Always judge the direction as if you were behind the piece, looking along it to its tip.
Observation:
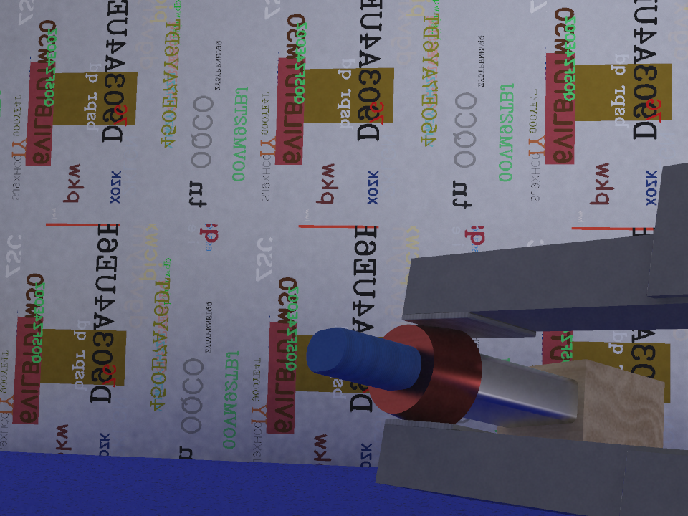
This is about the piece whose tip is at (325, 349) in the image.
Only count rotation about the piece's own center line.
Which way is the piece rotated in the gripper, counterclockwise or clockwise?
Clockwise
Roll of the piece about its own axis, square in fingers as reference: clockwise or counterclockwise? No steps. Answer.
Clockwise
